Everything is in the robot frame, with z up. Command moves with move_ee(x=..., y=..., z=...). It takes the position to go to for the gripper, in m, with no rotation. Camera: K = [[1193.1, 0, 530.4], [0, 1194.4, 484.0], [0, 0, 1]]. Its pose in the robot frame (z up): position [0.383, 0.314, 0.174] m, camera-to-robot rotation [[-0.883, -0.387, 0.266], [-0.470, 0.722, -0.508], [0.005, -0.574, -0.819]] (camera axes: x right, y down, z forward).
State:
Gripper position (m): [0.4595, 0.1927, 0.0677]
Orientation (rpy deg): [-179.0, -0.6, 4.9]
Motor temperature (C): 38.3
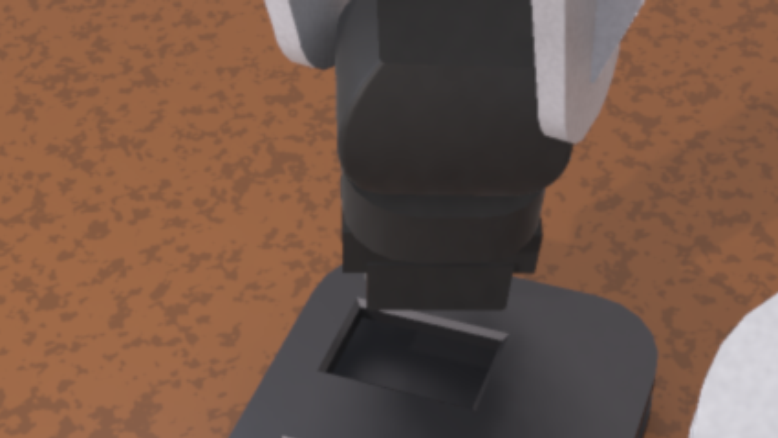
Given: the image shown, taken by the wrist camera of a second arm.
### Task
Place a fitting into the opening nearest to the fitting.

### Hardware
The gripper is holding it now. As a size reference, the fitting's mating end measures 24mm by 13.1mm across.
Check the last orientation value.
[-179.0, -0.6, 4.9]

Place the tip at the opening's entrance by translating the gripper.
move_ee(x=0.4588, y=0.2021, z=0.0587)
